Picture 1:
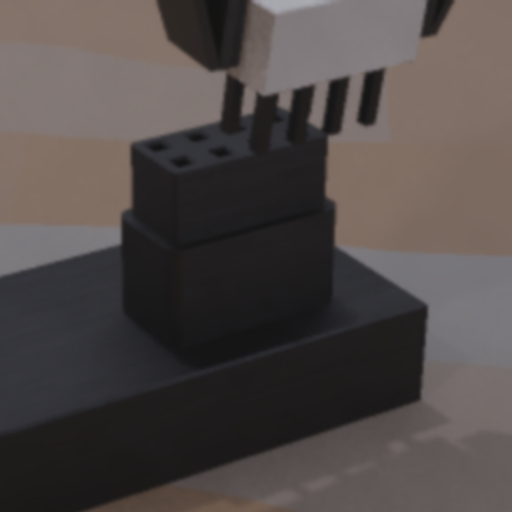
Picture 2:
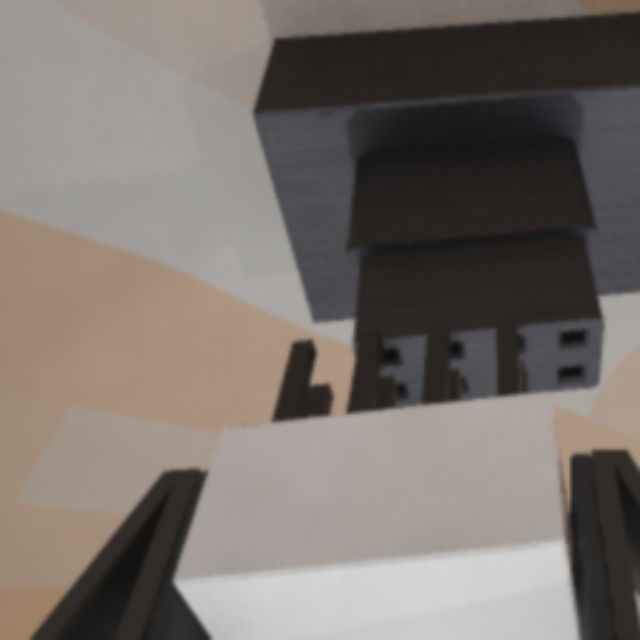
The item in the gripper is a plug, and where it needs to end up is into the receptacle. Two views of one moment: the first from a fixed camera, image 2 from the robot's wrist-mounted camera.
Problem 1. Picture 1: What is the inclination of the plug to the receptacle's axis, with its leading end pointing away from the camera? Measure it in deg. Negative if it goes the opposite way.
3

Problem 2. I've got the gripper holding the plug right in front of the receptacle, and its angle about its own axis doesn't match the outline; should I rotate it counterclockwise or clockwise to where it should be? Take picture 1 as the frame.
Rotate it 6° clockwise.

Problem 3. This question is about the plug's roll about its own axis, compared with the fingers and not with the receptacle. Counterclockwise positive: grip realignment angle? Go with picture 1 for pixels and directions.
-6°

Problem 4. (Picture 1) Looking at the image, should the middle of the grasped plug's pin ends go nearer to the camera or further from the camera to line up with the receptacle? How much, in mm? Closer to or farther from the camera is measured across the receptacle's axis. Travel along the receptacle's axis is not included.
2.8 mm further

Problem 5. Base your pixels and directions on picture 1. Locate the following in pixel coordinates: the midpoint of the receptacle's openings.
(229, 139)

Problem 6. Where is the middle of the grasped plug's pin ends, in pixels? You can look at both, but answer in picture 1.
(298, 127)

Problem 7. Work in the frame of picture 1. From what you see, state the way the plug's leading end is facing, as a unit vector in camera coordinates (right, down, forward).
[-0.08, 0.78, 0.62]

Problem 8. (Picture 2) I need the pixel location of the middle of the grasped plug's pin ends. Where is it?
(412, 357)

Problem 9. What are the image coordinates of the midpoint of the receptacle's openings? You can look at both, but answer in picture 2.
(482, 366)

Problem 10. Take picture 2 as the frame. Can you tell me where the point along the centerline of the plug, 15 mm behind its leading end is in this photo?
(400, 485)

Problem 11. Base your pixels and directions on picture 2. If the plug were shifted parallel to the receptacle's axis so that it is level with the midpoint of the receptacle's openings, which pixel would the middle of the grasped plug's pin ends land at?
(412, 332)

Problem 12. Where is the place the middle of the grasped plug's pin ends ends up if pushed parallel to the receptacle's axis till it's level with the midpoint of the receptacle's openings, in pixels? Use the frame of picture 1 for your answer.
(297, 145)

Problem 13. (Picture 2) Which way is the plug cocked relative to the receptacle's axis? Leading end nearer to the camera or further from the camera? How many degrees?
6 degrees further

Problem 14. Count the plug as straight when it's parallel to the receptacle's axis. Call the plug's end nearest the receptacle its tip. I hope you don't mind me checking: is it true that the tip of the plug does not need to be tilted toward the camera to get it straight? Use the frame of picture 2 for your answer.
No

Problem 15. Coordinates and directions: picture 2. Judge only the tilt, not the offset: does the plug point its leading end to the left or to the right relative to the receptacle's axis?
right

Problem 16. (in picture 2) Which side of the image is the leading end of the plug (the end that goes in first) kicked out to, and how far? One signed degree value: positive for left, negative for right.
-4°
